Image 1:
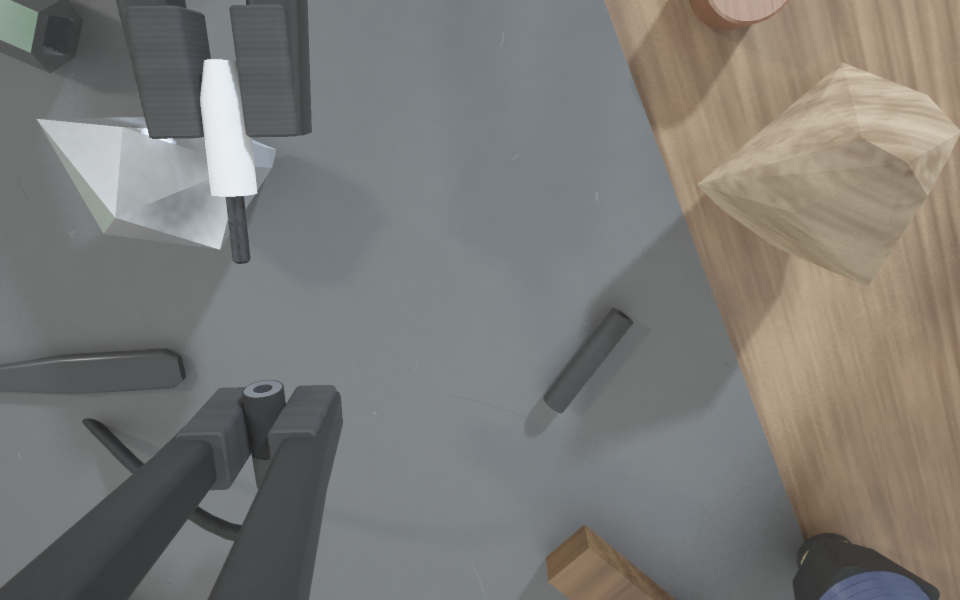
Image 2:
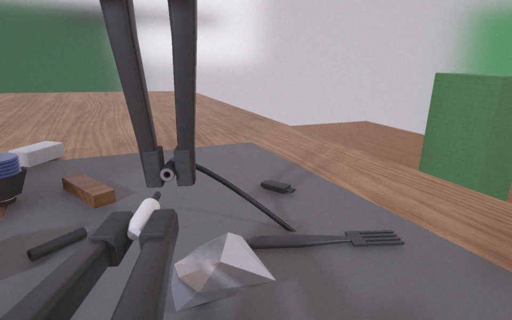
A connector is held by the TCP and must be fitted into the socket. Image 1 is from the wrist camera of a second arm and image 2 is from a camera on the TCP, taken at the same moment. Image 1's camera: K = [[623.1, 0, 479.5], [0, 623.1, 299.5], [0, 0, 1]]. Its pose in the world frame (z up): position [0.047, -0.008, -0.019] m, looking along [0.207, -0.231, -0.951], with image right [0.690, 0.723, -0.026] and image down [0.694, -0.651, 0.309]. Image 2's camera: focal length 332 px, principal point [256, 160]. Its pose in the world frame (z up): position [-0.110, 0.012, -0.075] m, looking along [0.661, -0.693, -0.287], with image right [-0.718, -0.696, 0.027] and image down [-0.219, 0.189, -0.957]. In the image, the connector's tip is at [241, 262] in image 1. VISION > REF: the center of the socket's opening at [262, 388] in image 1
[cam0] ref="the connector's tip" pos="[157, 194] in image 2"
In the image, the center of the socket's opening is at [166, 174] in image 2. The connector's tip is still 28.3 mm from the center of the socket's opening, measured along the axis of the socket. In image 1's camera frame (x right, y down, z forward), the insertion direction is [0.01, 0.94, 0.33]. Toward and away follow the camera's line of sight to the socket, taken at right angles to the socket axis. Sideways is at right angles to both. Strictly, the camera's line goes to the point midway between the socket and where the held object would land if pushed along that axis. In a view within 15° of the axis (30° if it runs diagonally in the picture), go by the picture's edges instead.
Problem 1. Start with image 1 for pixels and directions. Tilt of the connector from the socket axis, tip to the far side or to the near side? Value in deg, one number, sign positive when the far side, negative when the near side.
-2
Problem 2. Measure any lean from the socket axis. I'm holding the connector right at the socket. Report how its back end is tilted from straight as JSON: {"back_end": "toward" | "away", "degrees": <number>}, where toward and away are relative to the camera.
{"back_end": "away", "degrees": 2}
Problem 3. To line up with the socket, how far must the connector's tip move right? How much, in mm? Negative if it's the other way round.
0.6
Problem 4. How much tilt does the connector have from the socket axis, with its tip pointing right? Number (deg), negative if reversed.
-2
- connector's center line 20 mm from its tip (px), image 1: [231, 163]
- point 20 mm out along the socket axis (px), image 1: [250, 302]
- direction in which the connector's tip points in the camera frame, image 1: [0.00, 0.96, 0.28]
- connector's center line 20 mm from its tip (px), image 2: [147, 212]
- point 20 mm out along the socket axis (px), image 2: [159, 186]
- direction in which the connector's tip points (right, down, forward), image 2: [-0.04, -0.32, 0.95]
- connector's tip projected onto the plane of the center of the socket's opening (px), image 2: [168, 176]
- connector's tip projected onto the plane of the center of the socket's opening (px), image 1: [259, 386]
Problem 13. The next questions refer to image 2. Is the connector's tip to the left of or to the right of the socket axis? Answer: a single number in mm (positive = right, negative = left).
1.1
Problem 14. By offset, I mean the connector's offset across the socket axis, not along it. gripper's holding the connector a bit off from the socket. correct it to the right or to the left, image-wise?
to the left
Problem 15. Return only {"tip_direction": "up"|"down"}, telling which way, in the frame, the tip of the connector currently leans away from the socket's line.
{"tip_direction": "up"}
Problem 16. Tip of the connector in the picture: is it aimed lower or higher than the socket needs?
higher
